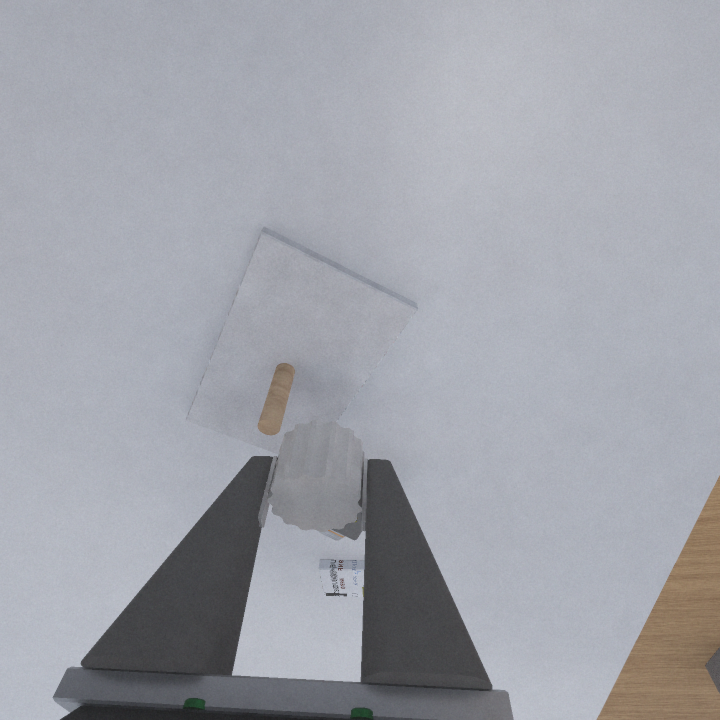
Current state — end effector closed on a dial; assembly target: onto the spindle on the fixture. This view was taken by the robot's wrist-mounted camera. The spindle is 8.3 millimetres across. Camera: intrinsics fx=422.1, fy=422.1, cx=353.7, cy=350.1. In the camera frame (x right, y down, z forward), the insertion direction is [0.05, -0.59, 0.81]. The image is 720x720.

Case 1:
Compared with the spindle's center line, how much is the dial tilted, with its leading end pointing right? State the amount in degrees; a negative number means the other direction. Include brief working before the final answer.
Leading end at (322, 449)
20 mm back along its center line: (316, 497)
If it were straight, that would be at (316, 497)
The difference has a component of 0.1 px left
At about 3.06 px/mm, that's 0.1 / 3.06 = 0.0 mm
Its rear end leans asin(0.0 / 20) = 0° that way
Final answer: 0
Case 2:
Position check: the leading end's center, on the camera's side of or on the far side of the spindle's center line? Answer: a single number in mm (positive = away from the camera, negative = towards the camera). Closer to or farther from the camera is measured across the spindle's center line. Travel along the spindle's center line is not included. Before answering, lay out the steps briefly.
Leading end at (322, 449), spindle at (268, 427)
Gap along the axis ≈ 2.9 mm
Pushed straight on, it lands at (323, 443)
Its miss has a component of 5.6 px away from the camera
Scale that way ≈ 1.86 px/mm
Offset = 5.6 / 1.86 = 3.0 mm
Final answer: 3.0
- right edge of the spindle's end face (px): (280, 429)
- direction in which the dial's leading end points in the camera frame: [0.05, -0.58, 0.81]
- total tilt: 0°
